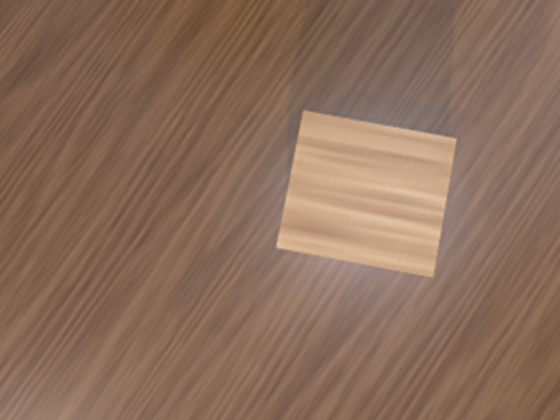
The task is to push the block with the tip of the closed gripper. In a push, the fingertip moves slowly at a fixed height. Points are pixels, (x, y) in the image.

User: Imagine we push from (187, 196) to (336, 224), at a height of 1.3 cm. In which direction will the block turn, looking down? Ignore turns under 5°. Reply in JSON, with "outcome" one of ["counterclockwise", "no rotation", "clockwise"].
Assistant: {"outcome": "counterclockwise"}
